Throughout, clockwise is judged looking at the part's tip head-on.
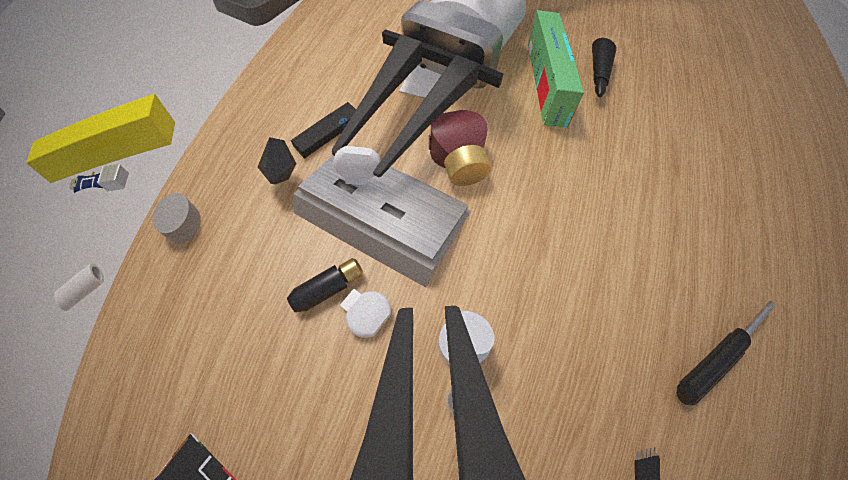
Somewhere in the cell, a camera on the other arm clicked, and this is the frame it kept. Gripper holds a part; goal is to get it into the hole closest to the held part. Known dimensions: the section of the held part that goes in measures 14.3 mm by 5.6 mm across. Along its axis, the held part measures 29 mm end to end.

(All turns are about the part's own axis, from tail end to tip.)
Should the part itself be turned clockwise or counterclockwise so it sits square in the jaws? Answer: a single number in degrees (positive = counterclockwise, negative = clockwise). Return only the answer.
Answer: 29
